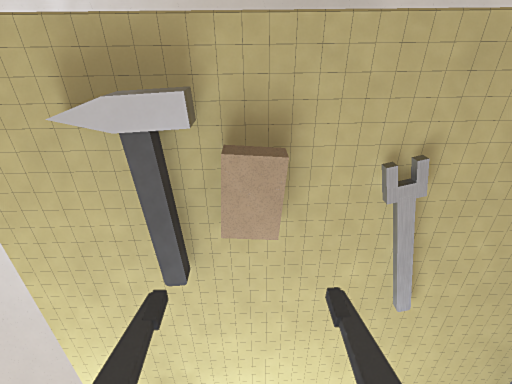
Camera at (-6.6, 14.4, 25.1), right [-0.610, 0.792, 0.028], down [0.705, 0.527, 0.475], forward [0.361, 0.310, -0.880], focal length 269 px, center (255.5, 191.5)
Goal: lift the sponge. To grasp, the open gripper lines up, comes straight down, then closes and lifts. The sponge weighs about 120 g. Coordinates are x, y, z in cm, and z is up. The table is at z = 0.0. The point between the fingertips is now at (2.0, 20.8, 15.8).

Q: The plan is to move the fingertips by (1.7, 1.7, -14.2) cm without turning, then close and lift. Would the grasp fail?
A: No

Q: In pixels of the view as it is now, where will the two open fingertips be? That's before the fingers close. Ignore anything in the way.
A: (211, 195) and (289, 195)
